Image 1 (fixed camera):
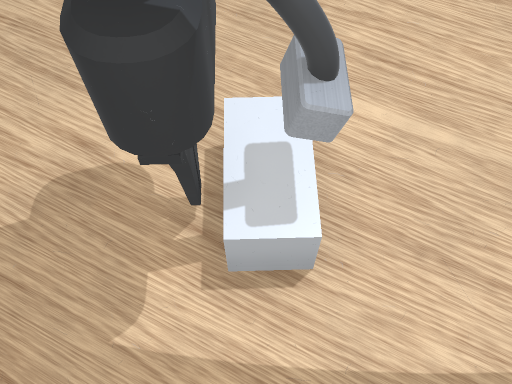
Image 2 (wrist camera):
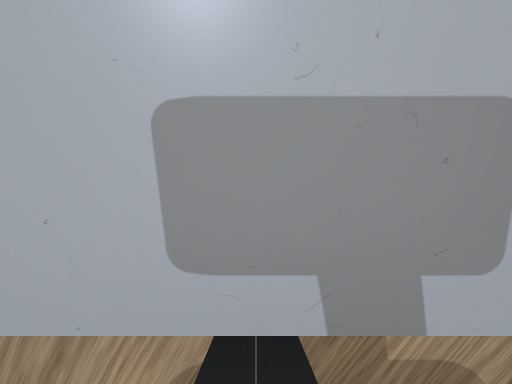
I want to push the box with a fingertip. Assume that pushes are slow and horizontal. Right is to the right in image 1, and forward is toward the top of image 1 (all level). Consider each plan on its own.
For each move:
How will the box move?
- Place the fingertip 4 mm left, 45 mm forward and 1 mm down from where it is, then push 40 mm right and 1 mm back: It slides, and turns clockwise by about 20° (seen from above).
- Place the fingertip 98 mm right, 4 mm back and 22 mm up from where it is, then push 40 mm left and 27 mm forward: It slides, and turns counterclockwise by about 20° (seen from above).
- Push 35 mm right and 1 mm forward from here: It slides along with almost no turn.
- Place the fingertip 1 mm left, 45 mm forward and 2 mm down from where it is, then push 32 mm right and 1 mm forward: It slides, and turns clockwise by about 15° (seen from above).
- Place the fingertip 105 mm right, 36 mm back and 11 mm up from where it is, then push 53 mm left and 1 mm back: It slides, and turns clockwise by about 20° (seen from above).
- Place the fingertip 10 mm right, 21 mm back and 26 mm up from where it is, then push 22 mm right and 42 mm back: It slides, and turns counterclockwise by about 10° (seen from above).
